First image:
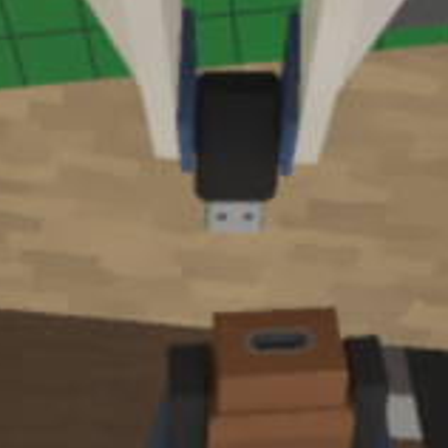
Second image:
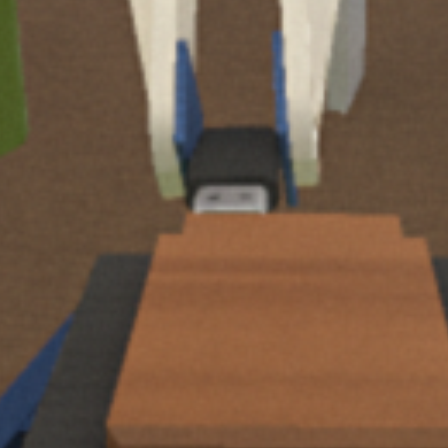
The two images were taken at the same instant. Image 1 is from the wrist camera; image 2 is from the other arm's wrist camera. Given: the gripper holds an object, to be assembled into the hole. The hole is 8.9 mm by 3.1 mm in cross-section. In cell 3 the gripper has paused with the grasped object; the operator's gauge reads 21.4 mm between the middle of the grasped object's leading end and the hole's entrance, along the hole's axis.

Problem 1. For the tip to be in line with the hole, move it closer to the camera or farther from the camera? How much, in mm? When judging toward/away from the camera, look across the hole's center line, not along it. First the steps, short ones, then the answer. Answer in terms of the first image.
The first image: tip at (234, 227), hole at (279, 340)
The second image: tip at (228, 218), hole at (292, 278)
Let g be the gap along the axis, d the offset away from the first image's camera, and s the offset to the right in the first image
s ≈ -7.5 mm
In the first image it looks 15.2 mm out along the axis: 0.65 g + 0.76 d + 0.03 s = 15.2
In the second image it looks 6.6 mm out along the axis: 0.44 g - 0.89 d + 0.12 s = 6.6
Solving: g = 21.3 mm, d = 2.1 mm
So: 2.1 mm closer
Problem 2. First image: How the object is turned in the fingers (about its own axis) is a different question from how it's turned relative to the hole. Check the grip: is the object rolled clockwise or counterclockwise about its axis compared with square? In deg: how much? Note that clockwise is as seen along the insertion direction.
4° counterclockwise
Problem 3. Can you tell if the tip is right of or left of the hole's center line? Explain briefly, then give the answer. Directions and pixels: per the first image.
Tip at (234, 227), hole at (279, 340)
Gap along the axis ≈ 21.4 mm
Pushed straight in, it lands at (230, 327)
Its miss has a component of 49.4 px left
Scale that way ≈ 6.56 px/mm
Offset = 49.4 / 6.56 = 7.5 mm
So: Left
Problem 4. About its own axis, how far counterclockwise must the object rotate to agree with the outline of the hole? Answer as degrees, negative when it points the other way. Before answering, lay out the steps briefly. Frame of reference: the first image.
Across its tip, its midline runs from (205, 227) to (263, 227)
Matched to the hole, that would run from (205, 228) to (263, 226)
So it's rolled about 2° clockwise
So: 2
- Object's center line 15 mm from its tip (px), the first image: (236, 145)
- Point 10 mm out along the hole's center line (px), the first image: (282, 296)
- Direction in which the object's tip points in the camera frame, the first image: [-0.03, 0.76, 0.65]
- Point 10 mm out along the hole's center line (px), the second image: (292, 235)
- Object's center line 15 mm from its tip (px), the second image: (235, 171)
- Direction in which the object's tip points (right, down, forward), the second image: [0.02, 0.35, -0.94]
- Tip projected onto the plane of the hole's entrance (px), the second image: (215, 306)
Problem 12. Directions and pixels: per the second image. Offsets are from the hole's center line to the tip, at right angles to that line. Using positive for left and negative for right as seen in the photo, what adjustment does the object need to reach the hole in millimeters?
-6.9 mm
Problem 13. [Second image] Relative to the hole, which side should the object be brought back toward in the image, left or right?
Right
